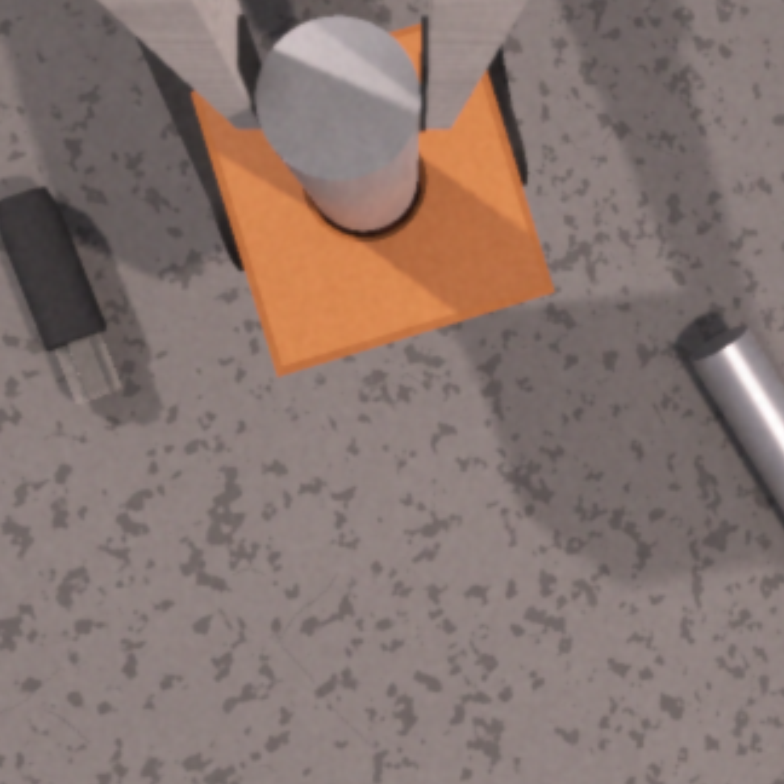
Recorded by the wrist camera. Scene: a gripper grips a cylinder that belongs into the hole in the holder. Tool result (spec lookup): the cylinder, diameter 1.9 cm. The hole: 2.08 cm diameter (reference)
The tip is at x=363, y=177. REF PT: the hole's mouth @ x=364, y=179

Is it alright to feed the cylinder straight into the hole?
Yes. It's lined up and straight, so push it straight in.

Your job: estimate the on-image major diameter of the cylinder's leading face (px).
107 px

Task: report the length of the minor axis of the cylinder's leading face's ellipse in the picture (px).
106 px

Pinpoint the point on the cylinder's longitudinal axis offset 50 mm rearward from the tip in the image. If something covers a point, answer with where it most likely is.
x=349, y=131

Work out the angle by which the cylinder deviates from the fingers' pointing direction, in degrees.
8.0°

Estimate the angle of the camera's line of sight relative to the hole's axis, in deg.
7.2°

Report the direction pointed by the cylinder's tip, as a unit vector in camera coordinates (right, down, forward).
[-0.02, 0.02, 1.00]

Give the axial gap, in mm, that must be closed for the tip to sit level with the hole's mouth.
Hard to tell from nearly end-on: probably 0 to 19 mm. A side view would settle it.

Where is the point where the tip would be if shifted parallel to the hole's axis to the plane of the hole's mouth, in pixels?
x=364, y=179

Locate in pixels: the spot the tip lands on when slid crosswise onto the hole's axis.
x=363, y=177

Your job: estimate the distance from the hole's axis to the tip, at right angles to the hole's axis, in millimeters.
0.0 mm
